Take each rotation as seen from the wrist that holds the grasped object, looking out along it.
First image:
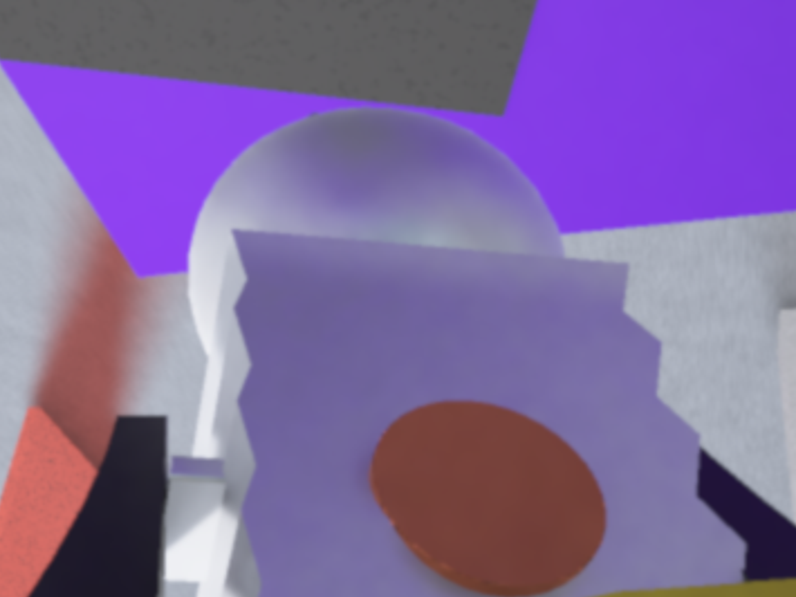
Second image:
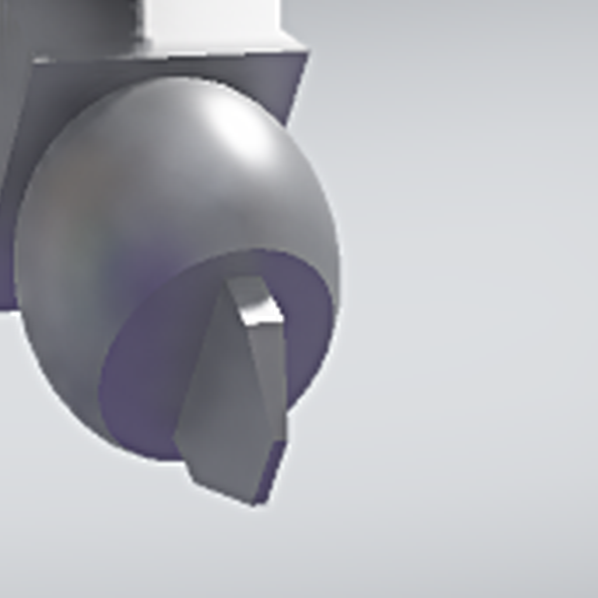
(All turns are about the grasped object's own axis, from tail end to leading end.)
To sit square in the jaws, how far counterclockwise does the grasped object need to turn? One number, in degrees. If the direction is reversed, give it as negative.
+6.2
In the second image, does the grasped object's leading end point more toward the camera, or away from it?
Toward
